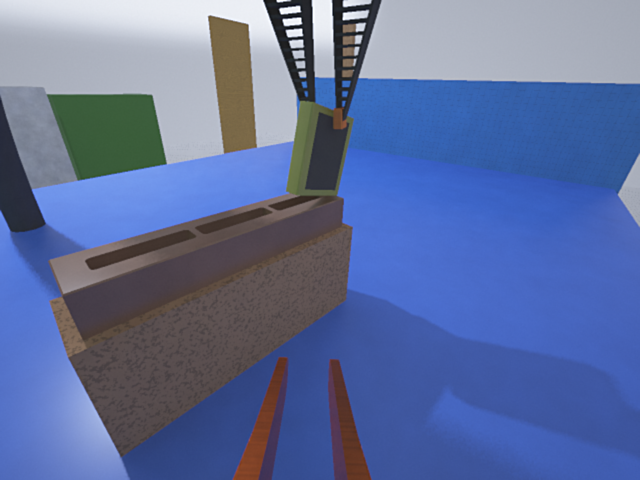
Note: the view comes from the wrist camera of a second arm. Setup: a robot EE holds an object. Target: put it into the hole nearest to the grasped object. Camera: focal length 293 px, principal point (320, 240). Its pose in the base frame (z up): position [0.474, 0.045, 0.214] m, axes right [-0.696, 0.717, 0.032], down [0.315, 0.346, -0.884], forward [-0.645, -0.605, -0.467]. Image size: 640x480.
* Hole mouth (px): (299, 200)
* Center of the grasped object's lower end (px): (313, 193)
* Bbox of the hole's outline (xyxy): [266, 191, 328, 211]
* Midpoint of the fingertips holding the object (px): (326, 127)
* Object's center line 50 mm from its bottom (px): (324, 134)
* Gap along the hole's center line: 0.8 cm
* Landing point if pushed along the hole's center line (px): (313, 202)

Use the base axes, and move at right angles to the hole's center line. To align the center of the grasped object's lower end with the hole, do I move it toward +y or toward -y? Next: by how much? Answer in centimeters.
-y, 1.2 cm

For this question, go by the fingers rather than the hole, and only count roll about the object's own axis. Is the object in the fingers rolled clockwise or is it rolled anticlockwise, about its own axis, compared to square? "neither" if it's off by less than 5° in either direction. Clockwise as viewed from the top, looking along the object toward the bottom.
Clockwise

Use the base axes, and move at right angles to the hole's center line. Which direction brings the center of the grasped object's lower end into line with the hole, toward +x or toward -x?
+x

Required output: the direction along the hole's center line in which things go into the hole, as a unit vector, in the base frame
[0.00, 0.00, -1.00]

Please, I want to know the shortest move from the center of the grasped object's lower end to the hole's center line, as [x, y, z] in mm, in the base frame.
[5.9, -12.2, 0.0]

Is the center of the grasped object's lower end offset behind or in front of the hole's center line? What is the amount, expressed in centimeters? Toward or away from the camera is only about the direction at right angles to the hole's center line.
Hard to tell from this view: somewhere between 1.1 cm in front and 0.0 cm. A closer look or another angle would help.

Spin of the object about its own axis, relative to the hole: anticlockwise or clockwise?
Anticlockwise

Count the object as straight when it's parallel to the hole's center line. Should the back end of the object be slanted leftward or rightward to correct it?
It should be slanted leftward.

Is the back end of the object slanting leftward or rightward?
It slants rightward.

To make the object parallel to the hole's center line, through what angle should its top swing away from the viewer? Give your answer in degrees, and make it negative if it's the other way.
-10

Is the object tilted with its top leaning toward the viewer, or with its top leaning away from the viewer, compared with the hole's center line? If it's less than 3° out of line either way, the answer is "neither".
Away
